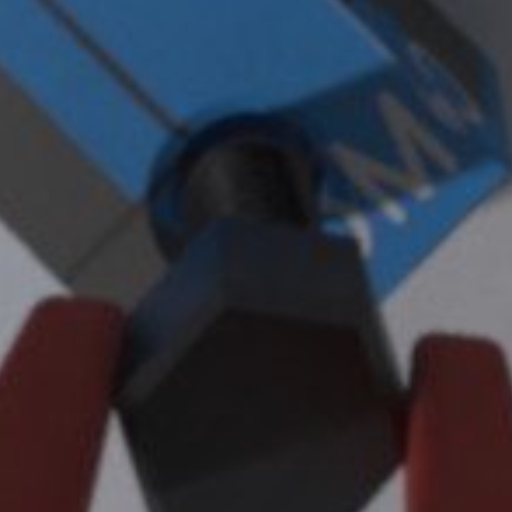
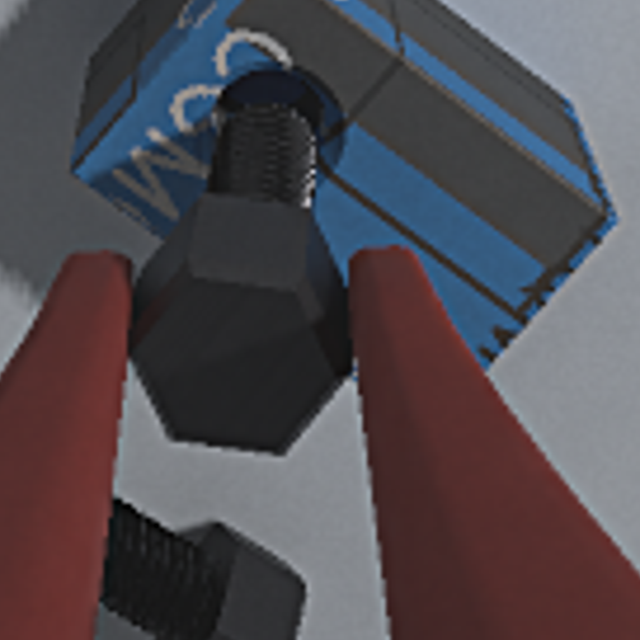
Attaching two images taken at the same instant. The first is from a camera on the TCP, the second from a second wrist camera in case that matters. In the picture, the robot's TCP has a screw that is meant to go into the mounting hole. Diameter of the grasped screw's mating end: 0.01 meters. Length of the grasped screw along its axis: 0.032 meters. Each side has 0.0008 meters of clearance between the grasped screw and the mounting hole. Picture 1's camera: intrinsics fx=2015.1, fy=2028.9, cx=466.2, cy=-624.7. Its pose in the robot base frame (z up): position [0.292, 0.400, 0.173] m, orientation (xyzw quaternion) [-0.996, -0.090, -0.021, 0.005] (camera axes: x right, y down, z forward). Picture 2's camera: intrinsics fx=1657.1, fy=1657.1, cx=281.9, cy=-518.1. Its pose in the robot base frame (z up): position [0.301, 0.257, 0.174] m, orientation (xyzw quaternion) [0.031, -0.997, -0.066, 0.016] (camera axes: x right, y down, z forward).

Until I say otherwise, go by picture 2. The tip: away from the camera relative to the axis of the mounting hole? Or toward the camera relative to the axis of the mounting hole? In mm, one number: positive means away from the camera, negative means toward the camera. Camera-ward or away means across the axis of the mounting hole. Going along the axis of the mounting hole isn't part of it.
+0.5
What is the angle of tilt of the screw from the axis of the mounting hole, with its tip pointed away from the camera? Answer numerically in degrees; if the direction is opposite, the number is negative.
+0.7
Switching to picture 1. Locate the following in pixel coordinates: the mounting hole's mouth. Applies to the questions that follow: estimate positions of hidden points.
[247, 198]
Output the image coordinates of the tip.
[250, 200]
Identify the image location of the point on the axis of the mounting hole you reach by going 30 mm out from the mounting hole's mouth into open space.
[213, 403]
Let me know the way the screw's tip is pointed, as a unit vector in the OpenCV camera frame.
[-0.14, -0.01, 0.99]
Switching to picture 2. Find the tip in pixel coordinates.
[266, 147]
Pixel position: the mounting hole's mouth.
[268, 133]
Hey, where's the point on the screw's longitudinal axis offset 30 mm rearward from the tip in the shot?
[237, 348]
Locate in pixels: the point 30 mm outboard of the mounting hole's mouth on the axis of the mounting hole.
[276, 332]
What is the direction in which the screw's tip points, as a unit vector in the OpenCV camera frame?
[0.07, -0.12, 0.99]
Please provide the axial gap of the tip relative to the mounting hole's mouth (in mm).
1.6 mm
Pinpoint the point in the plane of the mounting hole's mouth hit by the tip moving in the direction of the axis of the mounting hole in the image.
[266, 138]
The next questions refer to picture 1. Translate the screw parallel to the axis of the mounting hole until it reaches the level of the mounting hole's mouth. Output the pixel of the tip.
[251, 191]
